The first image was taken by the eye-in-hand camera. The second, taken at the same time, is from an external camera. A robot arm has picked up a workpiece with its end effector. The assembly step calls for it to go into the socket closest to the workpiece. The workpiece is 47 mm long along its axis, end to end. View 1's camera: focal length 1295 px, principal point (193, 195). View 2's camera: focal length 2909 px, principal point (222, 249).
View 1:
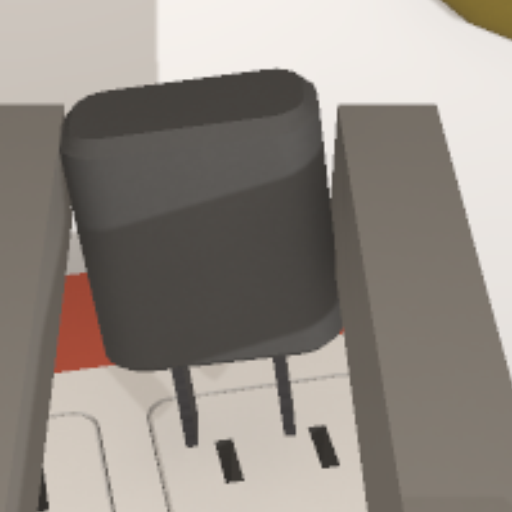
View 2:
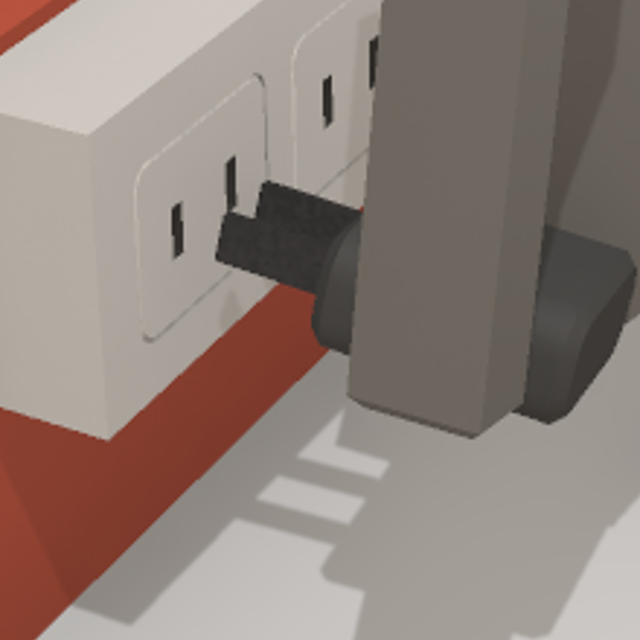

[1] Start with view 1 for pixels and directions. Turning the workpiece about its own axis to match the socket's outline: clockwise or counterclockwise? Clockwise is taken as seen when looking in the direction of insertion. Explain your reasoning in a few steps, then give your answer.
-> Across its leading end, its midline runs from (187, 433) to (295, 421)
Matched to the socket, that would run from (188, 440) to (293, 414)
So it's rolled about 11° clockwise
Final answer: counterclockwise
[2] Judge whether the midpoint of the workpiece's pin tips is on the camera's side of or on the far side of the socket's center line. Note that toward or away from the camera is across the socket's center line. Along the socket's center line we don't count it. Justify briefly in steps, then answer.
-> View 1: leading end at (240, 427), socket at (276, 453)
View 2: leading end at (239, 219), socket at (204, 207)
Let g be the gap along the axis, d the offset away from view 1's camera, and s the offset to the right in view 1
s ≈ -4.8 mm
In view 1 it looks 3.0 mm out along the axis: 0.66 g + 0.75 d + 0.02 s = 3.0
In view 2 it looks 0.3 mm across the axis (down is positive): 0.95 d + 0.32 s = 0.3
Solving: g = 2.5 mm, d = 1.9 mm
Final answer: far side
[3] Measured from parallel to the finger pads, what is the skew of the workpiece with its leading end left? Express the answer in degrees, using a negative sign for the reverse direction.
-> -9
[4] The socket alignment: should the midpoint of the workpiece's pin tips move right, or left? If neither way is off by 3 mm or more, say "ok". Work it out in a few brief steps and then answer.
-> Leading end at (240, 427), socket at (276, 453)
Gap along the axis ≈ 2.4 mm
Pushed straight in, it lands at (240, 440)
Its miss has a component of 36.8 px left
Scale that way ≈ 7.65 px/mm
Offset = 36.8 / 7.65 = 4.8 mm
Final answer: right
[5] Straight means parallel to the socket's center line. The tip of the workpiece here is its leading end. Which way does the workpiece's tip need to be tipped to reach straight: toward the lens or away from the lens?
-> Away from the lens, by 7°.
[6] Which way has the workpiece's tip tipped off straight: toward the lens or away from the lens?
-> Toward the lens, by 7°.
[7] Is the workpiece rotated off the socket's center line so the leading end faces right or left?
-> right
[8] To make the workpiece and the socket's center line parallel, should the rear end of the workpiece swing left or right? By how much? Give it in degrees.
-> right, 9°
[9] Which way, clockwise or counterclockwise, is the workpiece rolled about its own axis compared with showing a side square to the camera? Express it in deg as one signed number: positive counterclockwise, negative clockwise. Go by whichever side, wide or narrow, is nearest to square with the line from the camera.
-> -5
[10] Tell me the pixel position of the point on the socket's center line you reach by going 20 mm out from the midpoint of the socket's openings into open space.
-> (283, 342)
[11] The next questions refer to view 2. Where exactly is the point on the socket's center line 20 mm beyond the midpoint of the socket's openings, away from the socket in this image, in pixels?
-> (347, 245)
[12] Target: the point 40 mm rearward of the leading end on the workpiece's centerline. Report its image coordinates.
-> (543, 320)
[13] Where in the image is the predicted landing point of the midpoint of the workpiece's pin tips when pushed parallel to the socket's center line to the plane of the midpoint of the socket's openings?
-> (222, 214)
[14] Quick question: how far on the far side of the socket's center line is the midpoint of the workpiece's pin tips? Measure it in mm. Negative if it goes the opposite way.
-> 5.2
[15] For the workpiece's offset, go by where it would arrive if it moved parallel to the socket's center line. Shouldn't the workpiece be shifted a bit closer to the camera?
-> Yes
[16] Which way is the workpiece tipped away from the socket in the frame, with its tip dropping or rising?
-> rising
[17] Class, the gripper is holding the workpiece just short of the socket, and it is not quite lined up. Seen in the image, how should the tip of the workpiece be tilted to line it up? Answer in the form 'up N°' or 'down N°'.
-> down 4°
